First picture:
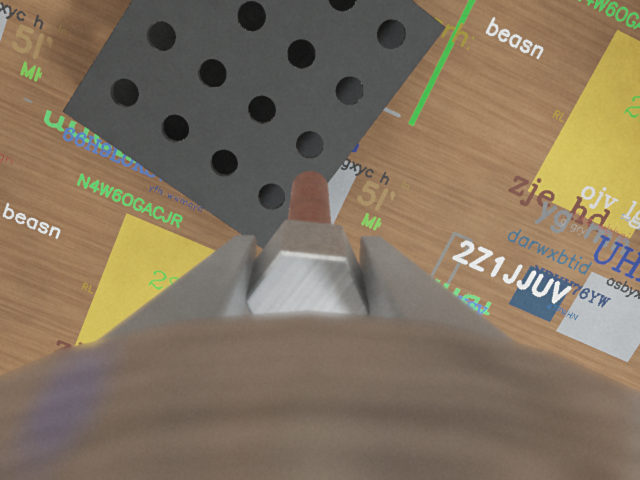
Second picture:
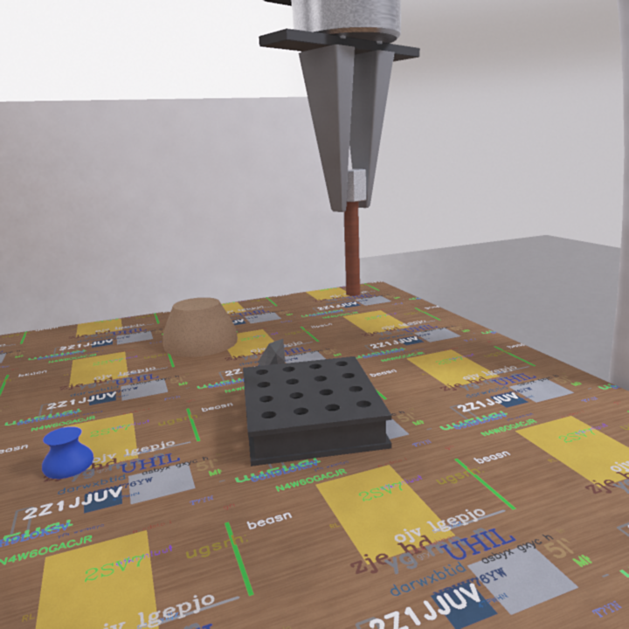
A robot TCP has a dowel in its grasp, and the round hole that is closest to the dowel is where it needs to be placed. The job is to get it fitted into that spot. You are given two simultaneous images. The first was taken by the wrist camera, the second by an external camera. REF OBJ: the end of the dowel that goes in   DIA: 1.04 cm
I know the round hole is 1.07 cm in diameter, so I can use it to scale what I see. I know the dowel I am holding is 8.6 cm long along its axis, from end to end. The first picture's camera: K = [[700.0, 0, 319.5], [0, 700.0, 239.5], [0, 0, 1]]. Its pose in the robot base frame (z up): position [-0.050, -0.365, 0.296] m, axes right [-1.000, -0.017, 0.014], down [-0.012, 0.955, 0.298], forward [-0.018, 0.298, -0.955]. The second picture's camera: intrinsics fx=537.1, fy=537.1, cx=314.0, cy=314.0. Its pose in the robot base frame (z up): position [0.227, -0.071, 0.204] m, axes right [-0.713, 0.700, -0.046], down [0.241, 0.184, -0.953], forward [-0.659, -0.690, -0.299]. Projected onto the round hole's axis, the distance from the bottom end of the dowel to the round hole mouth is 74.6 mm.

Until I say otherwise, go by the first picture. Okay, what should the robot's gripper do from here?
It's lined up and straight, so guide it straight in.
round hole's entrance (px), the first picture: (309, 144)
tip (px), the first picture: (310, 188)
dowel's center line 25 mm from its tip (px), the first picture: (309, 211)
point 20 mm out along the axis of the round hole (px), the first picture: (309, 154)
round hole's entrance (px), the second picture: (355, 388)
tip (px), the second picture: (353, 294)
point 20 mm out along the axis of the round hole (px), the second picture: (354, 364)
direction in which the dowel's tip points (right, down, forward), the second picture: [0.05, 0.95, 0.31]
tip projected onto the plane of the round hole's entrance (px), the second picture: (355, 388)
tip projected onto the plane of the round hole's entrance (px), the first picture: (310, 144)
